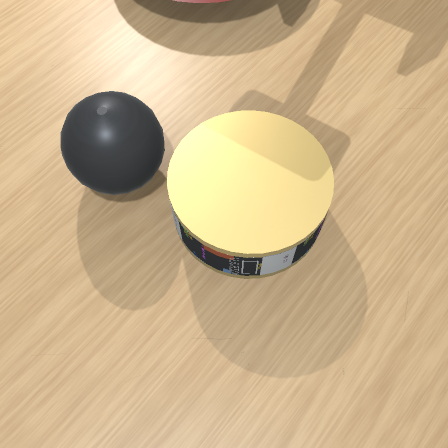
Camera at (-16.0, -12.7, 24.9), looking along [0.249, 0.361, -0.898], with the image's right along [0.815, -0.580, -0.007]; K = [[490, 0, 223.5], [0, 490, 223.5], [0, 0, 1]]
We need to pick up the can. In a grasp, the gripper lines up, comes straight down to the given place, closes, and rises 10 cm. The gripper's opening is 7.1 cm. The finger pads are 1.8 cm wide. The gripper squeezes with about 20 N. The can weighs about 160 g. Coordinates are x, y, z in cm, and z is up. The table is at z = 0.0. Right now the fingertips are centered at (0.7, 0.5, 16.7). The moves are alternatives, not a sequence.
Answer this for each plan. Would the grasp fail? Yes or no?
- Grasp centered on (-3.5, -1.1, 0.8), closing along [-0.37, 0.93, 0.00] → Yes
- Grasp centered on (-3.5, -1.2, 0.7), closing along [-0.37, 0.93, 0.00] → Yes
